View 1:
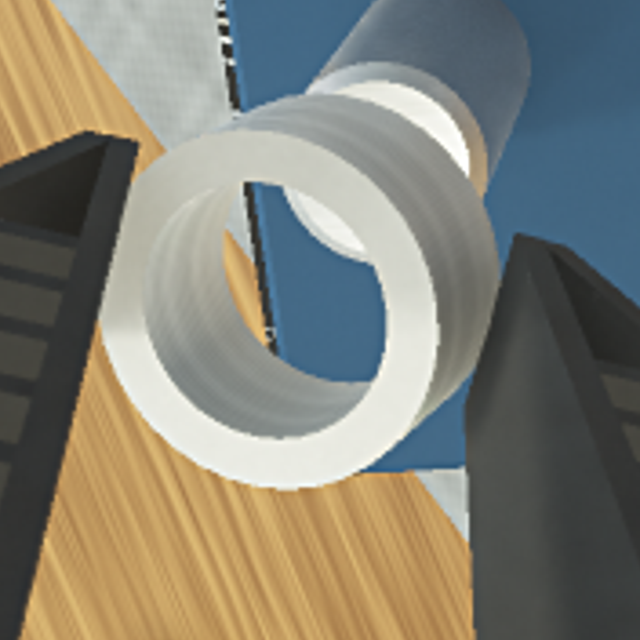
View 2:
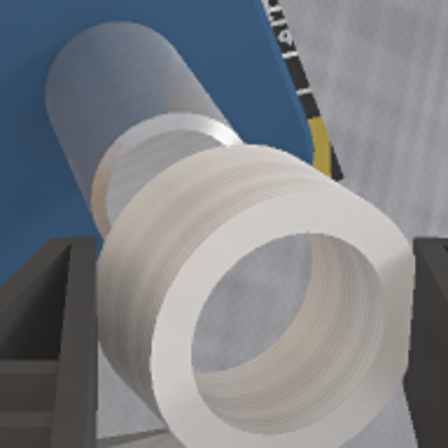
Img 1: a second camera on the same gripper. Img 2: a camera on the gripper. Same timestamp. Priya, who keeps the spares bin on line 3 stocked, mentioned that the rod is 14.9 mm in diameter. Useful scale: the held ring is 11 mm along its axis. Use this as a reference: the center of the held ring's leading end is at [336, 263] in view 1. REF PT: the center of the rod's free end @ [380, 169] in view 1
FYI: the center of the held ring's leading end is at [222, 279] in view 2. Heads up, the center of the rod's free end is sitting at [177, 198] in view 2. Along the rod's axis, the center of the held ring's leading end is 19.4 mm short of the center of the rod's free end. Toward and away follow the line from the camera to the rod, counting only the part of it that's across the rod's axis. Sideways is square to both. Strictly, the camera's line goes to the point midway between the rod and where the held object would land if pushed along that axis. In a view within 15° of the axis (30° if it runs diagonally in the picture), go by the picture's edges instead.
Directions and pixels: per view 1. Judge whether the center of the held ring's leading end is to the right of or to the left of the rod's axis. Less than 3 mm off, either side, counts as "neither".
neither
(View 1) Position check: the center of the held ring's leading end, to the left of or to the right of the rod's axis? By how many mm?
Right, 0.6 mm
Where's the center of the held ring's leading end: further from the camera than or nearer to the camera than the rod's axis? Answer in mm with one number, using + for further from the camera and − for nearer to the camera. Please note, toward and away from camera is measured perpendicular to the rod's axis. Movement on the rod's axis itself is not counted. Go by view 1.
0.5
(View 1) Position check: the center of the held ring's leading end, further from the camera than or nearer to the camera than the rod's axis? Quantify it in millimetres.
Further, 0.5 mm
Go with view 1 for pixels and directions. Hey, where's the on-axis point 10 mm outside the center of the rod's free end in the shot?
[356, 210]
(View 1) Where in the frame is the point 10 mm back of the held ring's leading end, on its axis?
[272, 305]
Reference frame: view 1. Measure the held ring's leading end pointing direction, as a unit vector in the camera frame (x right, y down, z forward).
[0.33, -0.22, 0.92]
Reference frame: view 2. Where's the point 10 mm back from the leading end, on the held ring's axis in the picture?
[281, 328]
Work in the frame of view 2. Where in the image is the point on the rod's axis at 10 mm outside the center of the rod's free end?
[201, 241]
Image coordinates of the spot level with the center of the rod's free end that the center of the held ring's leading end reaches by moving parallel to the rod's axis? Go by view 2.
[172, 192]
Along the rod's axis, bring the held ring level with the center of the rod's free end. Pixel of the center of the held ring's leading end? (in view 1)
[384, 178]
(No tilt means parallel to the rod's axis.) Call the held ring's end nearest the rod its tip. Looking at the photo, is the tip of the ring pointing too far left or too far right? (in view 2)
It's pointing too far left.
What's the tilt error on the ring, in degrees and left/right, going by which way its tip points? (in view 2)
11° left
